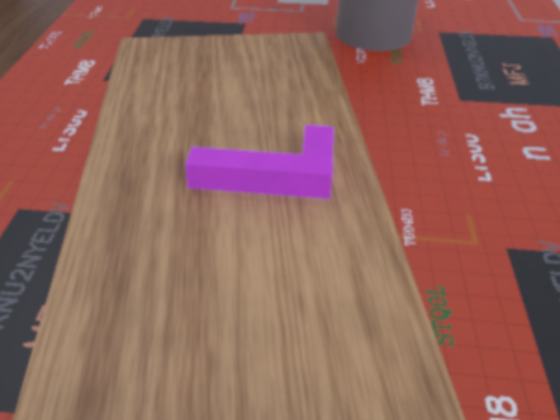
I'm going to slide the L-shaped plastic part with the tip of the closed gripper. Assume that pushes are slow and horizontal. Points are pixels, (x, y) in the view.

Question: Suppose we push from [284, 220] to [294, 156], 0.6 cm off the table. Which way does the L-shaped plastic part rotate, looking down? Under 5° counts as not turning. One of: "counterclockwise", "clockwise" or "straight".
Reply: counterclockwise
